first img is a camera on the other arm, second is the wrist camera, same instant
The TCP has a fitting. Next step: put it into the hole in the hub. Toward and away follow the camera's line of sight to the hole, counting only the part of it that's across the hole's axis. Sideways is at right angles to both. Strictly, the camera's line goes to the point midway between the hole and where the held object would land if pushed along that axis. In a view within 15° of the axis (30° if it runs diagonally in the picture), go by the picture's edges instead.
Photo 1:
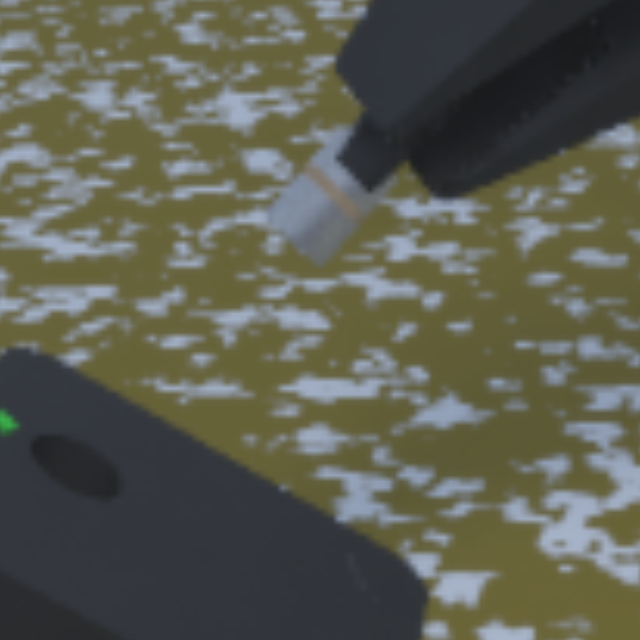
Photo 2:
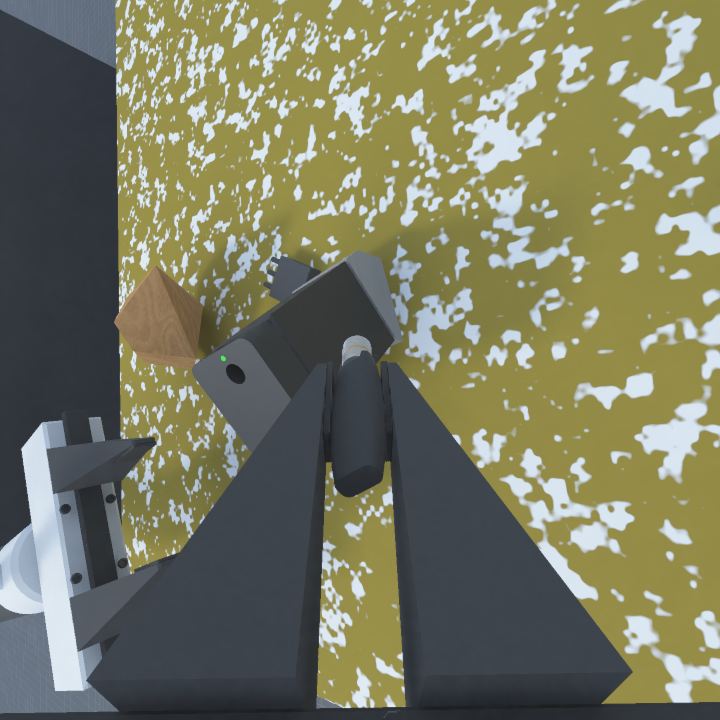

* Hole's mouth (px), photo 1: [77, 466]
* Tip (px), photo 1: [292, 242]
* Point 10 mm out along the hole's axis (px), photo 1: [128, 370]
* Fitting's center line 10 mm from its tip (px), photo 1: [356, 168]
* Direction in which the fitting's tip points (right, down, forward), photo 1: [-0.68, 0.72, 0.16]
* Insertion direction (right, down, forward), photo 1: [-0.50, 0.67, 0.54]
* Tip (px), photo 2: [357, 347]
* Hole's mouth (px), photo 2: [235, 374]
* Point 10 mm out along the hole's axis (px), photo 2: [217, 388]
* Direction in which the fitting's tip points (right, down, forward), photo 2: [-0.01, -0.49, 0.87]
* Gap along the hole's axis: 5.5 mm
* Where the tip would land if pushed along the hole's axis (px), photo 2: [364, 339]
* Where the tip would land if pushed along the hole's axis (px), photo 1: [267, 286]

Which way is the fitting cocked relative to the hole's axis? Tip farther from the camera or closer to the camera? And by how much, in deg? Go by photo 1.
21° closer

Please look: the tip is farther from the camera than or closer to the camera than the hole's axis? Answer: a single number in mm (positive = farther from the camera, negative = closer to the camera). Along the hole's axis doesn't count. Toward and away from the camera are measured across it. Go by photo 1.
55.0

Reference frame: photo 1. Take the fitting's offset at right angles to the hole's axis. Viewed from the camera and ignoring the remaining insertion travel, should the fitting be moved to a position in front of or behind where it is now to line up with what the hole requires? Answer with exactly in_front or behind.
in_front

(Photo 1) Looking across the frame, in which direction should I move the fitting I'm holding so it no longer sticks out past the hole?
To the left.

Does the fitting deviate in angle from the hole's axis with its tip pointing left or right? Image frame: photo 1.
Left

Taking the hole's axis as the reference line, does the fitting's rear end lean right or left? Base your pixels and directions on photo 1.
Right
